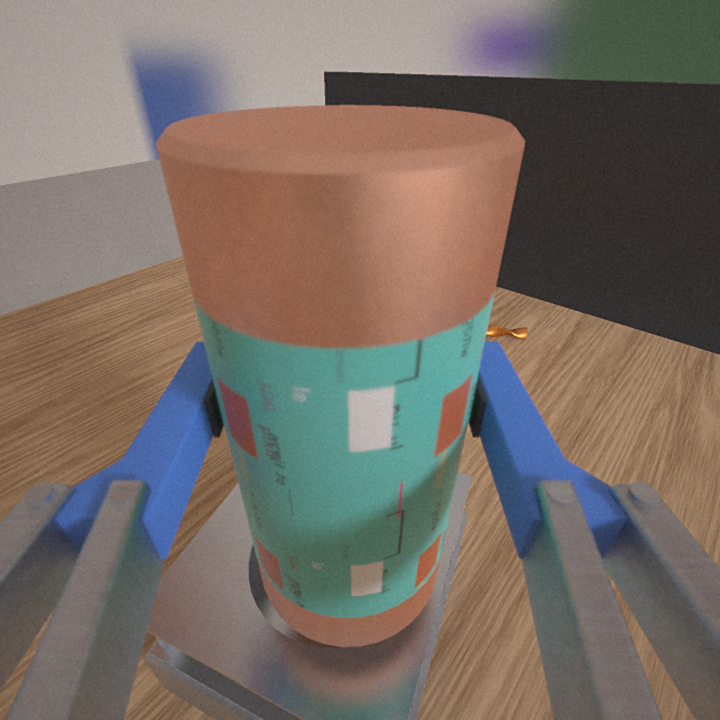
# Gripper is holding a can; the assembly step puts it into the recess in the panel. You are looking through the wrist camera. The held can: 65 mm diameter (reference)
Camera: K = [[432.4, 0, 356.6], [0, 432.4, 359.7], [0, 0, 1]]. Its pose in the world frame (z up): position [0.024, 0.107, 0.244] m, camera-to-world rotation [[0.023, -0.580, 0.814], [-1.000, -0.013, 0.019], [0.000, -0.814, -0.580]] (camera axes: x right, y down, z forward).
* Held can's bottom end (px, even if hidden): (349, 551)
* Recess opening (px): (334, 552)
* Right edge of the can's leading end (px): (430, 547)
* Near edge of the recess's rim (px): (336, 647)
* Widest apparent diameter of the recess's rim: 173 px
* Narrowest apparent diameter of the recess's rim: 161 px
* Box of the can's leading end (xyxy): [267, 485, 431, 642]
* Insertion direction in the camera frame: [0.00, 0.81, 0.58]
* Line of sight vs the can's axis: 31 degrees
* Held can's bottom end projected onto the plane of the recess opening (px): (349, 568)

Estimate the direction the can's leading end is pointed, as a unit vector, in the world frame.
[0.00, 0.00, -1.00]

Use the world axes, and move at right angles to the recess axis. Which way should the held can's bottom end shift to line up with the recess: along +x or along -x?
+x

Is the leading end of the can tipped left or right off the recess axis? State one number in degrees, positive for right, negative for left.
0

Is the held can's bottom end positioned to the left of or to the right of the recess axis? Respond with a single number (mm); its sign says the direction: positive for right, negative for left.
6.0

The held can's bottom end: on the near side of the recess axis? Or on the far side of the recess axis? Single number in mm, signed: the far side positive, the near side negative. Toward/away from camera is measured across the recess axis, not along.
-6.9

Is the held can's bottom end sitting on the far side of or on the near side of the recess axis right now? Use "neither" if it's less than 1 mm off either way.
Near side

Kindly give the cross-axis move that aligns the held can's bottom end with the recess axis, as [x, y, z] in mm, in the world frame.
[6.3, 6.6, 0.0]
